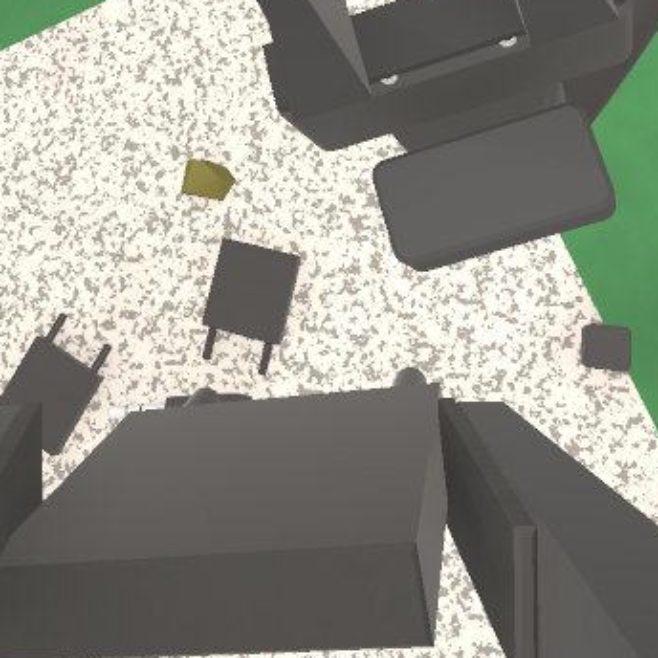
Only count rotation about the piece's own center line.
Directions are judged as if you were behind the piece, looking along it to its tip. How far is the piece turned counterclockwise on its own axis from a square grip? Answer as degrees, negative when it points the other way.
+9
